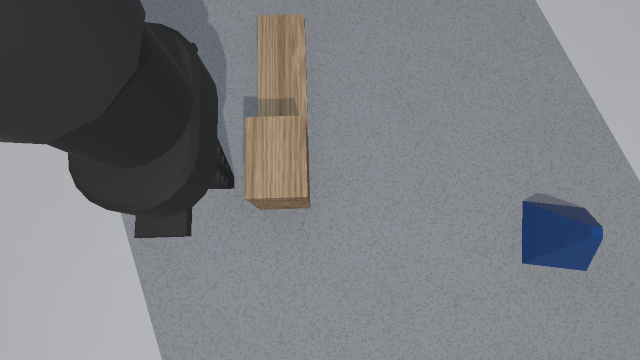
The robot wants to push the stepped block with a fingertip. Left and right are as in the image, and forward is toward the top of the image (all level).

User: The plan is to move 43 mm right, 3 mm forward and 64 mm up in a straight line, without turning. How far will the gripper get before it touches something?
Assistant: About 30 mm
